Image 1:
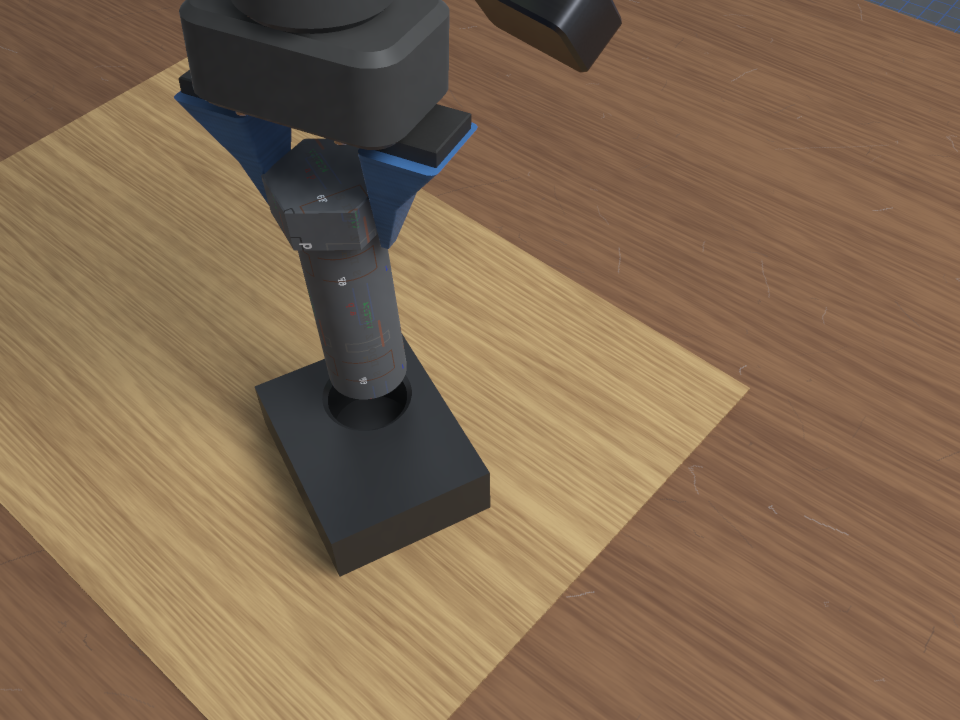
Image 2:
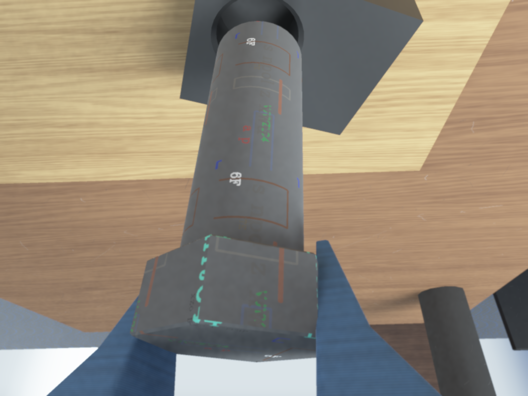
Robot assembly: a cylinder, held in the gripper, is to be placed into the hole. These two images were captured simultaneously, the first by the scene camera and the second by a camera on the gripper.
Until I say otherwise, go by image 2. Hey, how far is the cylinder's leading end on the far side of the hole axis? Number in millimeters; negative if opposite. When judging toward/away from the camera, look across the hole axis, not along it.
-1.9
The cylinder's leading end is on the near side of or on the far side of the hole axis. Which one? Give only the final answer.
Near side
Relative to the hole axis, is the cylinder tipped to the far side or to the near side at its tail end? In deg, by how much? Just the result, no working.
0°
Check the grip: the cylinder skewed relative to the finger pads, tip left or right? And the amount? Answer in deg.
3° right
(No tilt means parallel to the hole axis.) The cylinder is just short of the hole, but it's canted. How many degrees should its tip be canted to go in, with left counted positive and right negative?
+3°
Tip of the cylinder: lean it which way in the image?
Left
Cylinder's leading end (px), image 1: [368, 369]
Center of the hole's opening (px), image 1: [367, 394]
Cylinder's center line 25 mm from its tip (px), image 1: [359, 326]
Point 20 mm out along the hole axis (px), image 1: [362, 363]
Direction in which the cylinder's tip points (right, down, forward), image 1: [0.05, 0.66, 0.75]
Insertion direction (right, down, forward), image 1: [0.01, 0.63, 0.77]
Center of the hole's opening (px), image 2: [257, 40]
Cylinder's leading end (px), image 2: [259, 61]
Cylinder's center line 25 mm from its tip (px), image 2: [254, 109]
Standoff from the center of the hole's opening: 15.4 mm
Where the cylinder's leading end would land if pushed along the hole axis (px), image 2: [259, 36]
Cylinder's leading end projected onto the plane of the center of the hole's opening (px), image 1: [371, 392]
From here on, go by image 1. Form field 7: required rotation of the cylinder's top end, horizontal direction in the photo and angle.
Right, 2°
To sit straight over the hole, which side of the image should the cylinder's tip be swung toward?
Left
